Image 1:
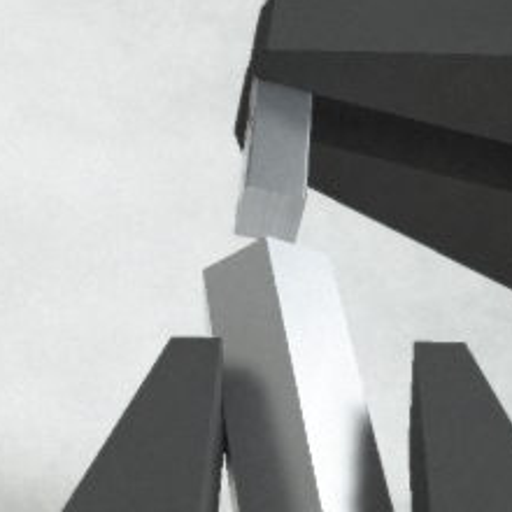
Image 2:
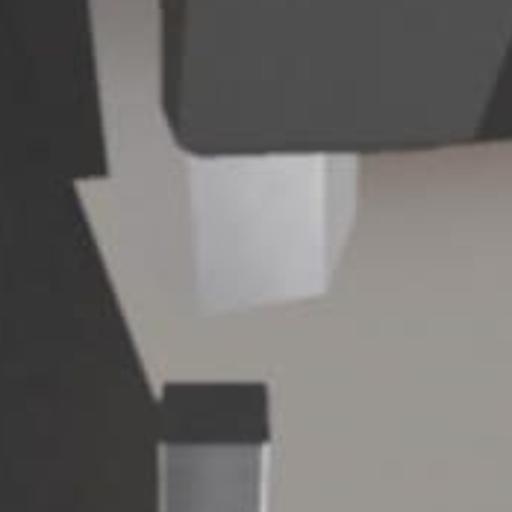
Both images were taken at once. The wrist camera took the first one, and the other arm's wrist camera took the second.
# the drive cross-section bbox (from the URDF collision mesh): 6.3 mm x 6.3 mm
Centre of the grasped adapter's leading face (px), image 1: (265, 285)
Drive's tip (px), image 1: (269, 216)
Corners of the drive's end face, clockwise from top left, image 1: (244, 185), (307, 197), (294, 246), (232, 234)
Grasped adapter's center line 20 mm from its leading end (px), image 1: (302, 470)
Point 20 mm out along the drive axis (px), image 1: (256, 362)
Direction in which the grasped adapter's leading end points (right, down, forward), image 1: [-0.17, -0.54, 0.82]
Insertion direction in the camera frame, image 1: [0.04, -0.47, 0.88]
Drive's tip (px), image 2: (214, 412)
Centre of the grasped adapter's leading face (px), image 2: (239, 237)
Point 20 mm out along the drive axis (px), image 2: (214, 96)
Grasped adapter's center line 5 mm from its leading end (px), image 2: (235, 166)
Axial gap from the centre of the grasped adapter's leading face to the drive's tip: 11.6 mm
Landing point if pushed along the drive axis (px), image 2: (237, 412)
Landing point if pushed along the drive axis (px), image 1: (272, 206)

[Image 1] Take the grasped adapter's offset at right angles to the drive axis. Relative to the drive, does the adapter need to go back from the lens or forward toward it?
Back from the lens, 1.3 mm.

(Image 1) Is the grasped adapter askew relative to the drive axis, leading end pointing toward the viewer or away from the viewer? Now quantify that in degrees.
Toward, 5°

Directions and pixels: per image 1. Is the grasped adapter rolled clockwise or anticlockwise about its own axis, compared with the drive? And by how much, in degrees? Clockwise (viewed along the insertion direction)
Anticlockwise, 12°

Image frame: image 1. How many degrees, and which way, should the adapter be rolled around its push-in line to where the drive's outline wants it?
12° clockwise.
